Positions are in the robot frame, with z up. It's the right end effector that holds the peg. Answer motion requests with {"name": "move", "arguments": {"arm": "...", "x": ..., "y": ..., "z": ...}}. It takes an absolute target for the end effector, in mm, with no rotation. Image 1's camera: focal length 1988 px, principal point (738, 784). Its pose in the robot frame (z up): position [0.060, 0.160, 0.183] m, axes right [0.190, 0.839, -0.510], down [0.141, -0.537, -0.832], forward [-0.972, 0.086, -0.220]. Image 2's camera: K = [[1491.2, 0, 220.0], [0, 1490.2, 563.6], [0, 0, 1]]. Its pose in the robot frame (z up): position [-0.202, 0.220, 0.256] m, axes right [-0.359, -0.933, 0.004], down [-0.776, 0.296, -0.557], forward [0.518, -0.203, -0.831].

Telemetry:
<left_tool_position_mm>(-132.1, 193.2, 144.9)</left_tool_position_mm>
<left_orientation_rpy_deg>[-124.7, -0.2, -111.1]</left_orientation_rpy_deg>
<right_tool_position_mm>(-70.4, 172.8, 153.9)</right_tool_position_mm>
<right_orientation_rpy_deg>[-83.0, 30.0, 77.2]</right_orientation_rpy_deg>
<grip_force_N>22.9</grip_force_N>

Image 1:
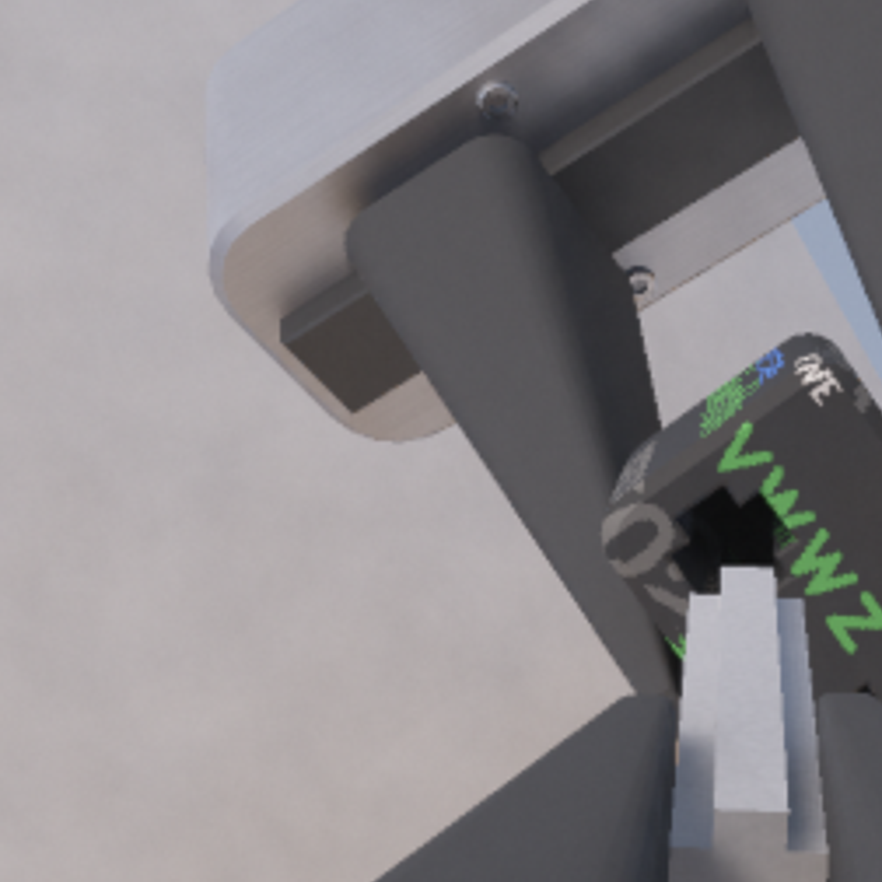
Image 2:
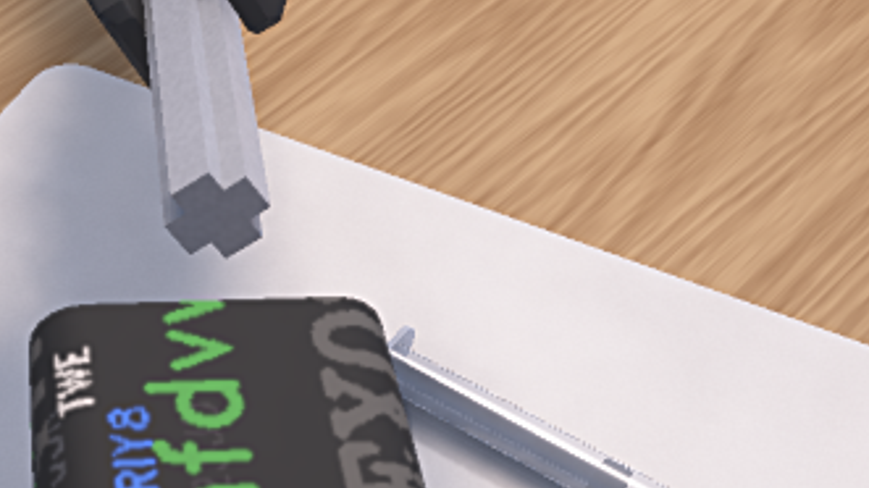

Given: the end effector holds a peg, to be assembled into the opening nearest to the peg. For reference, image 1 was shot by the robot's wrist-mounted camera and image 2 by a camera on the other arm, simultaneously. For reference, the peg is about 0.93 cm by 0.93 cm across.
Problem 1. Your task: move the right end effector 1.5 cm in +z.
{"name": "move", "arguments": {"arm": "right", "x": -70.4, "y": 172.8, "z": 168.9}}
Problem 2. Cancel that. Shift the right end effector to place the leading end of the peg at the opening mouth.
{"name": "move", "arguments": {"arm": "right", "x": -91.8, "y": 178.2, "z": 157.0}}
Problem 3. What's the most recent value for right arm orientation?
[-83.0, 30.0, 77.2]
